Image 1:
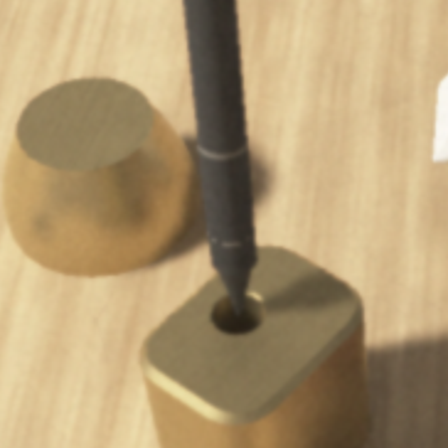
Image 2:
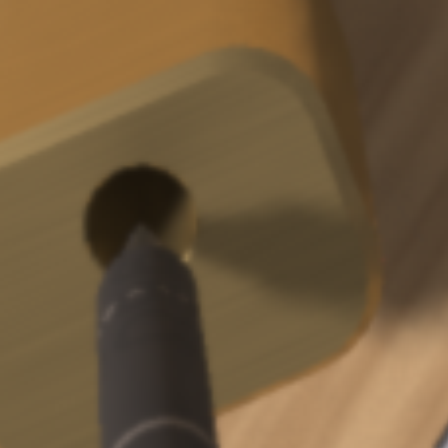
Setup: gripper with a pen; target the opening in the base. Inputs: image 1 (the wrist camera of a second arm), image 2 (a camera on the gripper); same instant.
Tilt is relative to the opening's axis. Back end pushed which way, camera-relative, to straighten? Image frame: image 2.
Away from the camera.
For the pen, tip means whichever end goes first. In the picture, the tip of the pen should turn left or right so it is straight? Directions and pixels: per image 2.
right
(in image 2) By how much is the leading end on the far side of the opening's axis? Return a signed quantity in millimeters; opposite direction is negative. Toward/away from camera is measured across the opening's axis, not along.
0
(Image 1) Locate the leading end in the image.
(239, 313)
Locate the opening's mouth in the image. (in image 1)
(238, 313)
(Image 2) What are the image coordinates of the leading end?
(141, 229)
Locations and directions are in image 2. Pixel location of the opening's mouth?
(140, 224)
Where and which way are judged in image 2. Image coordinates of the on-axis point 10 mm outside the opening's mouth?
(136, 281)
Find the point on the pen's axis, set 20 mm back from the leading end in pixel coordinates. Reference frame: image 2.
(149, 326)
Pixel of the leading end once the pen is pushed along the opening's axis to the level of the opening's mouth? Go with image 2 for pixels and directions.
(141, 227)
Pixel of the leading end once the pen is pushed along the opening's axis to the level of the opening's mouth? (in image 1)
(239, 314)
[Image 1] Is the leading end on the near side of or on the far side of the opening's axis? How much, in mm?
0 mm
